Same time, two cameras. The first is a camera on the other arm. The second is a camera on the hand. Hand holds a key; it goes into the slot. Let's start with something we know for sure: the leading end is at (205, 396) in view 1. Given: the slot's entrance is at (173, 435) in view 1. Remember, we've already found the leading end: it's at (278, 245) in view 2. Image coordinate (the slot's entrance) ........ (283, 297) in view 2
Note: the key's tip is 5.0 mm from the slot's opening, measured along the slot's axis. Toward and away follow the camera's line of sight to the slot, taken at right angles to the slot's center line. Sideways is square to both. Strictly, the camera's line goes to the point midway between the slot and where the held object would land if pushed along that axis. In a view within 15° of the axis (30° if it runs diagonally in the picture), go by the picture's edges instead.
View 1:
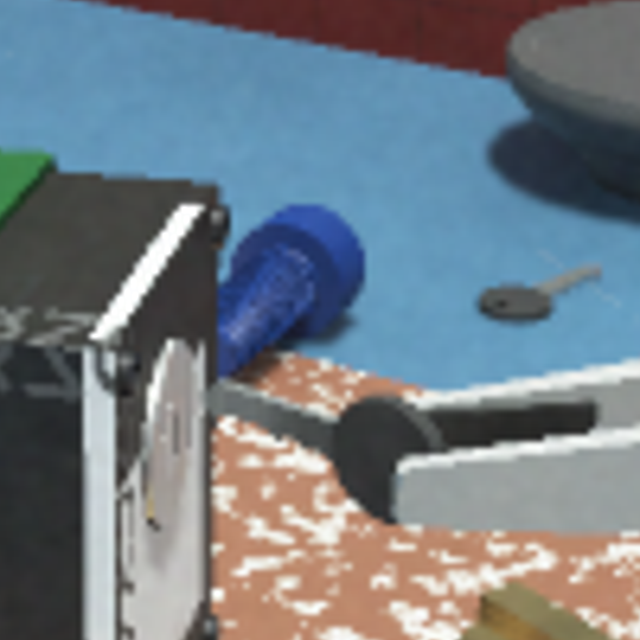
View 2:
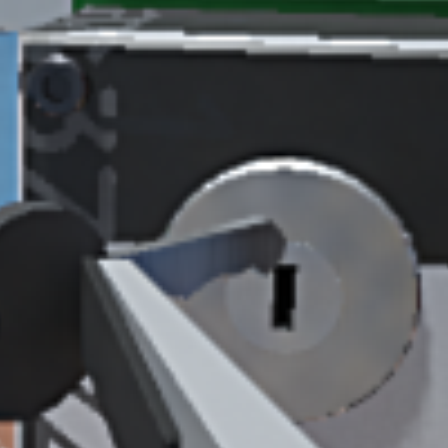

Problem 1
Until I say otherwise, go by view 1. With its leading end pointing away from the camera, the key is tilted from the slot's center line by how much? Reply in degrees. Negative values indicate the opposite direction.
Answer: 28
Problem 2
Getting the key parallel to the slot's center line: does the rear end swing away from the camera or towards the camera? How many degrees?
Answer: 28° away
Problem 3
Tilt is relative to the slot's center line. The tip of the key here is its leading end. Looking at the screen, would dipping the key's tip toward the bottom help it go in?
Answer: Yes
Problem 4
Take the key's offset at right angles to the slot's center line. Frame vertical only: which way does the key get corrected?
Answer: Toward the bottom
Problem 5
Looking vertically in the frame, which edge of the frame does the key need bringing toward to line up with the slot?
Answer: The bottom edge
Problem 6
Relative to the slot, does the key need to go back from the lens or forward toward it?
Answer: Back from the lens, 3 mm.
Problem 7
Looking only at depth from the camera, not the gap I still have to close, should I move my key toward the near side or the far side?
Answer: Toward the far side.
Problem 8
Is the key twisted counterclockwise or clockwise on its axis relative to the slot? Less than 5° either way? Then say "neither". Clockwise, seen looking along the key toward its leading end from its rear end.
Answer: neither
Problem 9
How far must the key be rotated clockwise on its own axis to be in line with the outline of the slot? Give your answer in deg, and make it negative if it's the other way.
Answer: 0
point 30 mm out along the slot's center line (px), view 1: (365, 455)
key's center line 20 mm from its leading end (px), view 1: (306, 431)
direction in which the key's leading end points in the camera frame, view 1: [-0.69, -0.33, 0.64]
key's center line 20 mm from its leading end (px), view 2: (146, 281)
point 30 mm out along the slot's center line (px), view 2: (233, 403)
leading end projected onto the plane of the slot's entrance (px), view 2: (285, 232)
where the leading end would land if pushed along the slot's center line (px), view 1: (173, 393)
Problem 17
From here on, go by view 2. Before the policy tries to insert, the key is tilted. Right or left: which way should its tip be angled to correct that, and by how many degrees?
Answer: Left, 28 degrees
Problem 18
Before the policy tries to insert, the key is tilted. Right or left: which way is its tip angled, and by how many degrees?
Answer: Right, 28 degrees
